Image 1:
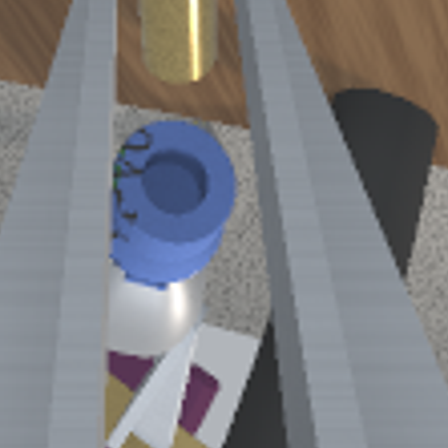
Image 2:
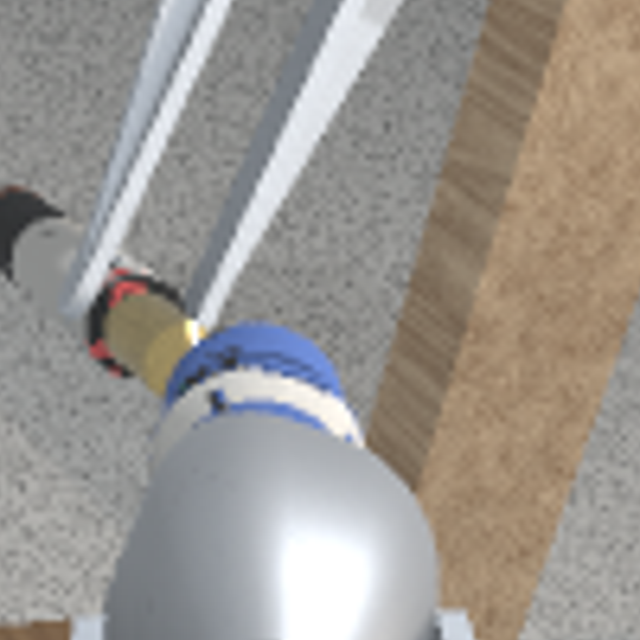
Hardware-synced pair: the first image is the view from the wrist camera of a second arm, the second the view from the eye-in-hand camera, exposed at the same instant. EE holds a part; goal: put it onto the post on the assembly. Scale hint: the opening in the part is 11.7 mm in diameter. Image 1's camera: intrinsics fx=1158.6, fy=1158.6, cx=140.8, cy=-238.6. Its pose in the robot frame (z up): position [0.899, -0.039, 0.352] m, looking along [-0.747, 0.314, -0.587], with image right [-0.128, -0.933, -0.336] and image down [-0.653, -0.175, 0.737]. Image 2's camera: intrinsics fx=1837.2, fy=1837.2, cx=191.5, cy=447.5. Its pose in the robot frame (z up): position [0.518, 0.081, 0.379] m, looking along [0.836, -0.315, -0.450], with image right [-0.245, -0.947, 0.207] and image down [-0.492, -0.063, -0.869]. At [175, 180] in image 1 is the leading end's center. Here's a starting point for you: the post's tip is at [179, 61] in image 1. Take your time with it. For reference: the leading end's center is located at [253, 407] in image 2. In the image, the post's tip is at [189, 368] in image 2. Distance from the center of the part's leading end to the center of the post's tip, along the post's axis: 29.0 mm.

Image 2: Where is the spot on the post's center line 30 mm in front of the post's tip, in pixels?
[261, 425]
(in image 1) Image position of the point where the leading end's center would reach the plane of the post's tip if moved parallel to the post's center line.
[170, 69]
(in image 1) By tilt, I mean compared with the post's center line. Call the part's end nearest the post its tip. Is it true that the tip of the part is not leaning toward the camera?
No
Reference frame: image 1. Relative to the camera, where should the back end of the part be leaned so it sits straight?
Toward the camera
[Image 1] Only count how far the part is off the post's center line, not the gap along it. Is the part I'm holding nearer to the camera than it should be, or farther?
It's nearer than it should be.
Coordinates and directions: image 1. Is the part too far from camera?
No
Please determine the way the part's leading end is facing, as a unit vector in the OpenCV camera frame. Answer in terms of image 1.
[0.15, -0.63, -0.77]
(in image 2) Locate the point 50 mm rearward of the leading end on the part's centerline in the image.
[267, 610]
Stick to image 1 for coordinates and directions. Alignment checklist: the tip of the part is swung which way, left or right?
right
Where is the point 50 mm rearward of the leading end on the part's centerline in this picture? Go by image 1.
[134, 265]
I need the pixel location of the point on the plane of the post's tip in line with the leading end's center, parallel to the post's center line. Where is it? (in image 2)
[184, 354]
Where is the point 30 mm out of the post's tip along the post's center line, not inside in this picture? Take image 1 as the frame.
[183, 176]
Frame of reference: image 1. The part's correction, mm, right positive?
1.5 mm
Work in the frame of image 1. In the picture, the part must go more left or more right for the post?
More right
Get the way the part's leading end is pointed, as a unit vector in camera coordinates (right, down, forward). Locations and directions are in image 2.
[0.00, -0.40, 0.91]
